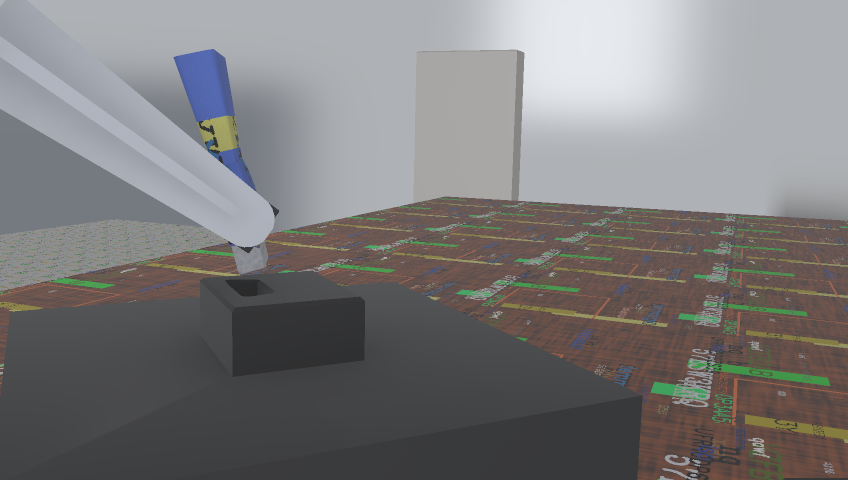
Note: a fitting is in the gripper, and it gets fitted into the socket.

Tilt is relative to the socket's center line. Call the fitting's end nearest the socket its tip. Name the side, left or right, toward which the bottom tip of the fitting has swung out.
right
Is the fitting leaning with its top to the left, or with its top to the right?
Top to the left
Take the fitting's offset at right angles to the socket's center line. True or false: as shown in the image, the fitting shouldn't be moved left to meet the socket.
False
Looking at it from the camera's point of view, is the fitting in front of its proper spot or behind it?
behind
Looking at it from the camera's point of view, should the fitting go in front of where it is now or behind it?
front
